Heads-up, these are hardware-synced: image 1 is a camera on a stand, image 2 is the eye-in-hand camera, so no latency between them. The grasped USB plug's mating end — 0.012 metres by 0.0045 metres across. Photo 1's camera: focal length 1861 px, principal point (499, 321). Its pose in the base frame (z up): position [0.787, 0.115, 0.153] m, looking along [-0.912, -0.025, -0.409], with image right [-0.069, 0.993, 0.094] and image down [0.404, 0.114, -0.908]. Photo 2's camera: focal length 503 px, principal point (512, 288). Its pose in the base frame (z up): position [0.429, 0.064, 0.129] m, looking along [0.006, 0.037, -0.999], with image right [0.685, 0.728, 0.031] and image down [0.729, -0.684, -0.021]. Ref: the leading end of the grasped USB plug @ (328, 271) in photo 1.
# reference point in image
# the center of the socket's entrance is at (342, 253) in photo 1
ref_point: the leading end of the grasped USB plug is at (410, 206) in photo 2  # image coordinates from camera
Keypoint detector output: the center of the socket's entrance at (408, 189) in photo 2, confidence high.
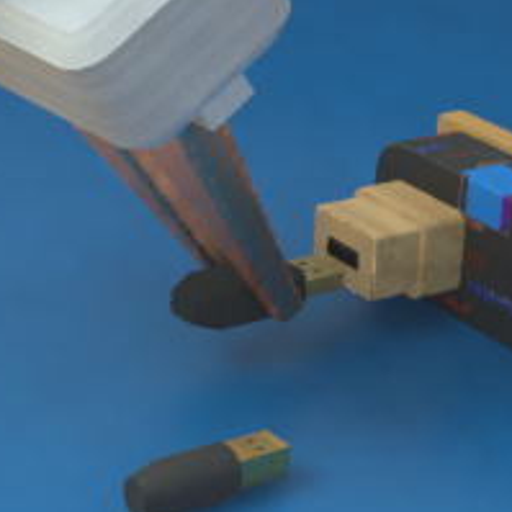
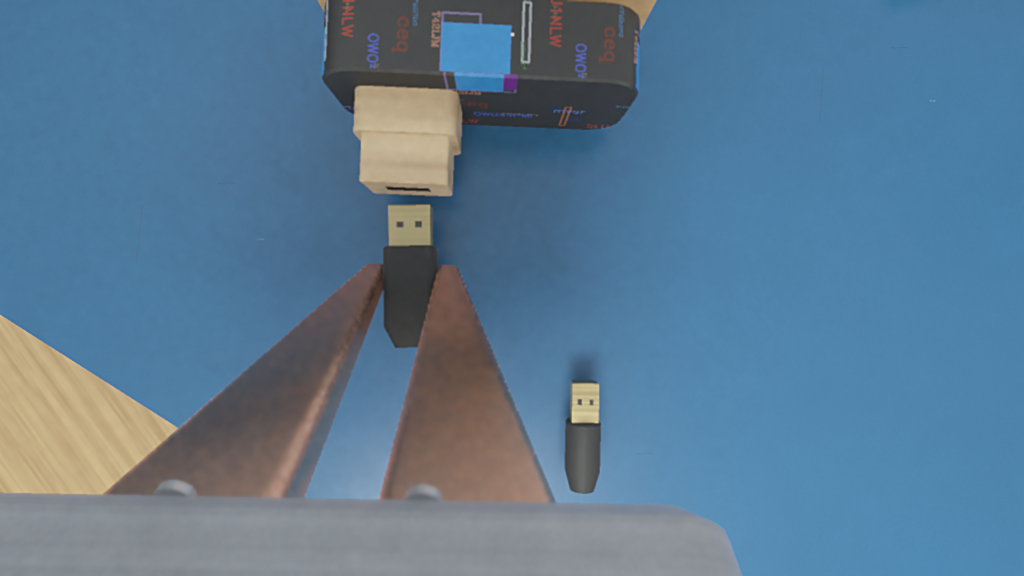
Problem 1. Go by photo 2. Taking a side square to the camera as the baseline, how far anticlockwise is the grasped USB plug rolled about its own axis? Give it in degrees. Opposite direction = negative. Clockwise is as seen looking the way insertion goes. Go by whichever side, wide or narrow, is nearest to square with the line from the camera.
11
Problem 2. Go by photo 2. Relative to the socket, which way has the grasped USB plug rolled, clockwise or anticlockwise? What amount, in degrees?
1 degree anticlockwise
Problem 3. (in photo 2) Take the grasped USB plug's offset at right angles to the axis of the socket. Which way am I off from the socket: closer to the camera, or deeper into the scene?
Deeper into the scene.
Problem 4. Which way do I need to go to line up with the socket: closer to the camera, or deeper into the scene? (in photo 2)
Closer to the camera.
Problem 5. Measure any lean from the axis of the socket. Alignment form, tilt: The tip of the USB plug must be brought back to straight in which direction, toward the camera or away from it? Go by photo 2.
The tip must be brought back 2° toward the camera.
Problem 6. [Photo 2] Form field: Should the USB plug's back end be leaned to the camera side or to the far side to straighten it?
The back end should be leaned 2° to the far side.
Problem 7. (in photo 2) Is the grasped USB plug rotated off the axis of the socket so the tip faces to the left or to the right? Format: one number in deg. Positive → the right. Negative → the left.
-3
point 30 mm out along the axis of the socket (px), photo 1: (234, 277)
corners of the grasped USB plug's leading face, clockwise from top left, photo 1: (312, 254), (345, 270), (344, 288), (311, 272)
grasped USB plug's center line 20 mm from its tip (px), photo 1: (258, 288)
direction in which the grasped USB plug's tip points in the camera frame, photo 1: [0.72, -0.20, 0.67]
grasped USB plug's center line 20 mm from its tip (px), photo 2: (411, 275)
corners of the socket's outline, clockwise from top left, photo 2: (384, 186), (429, 188), (431, 191), (388, 190)
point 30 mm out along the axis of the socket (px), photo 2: (404, 295)
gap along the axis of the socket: 4.1 mm
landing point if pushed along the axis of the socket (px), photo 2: (411, 192)
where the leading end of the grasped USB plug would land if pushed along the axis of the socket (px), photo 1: (342, 268)
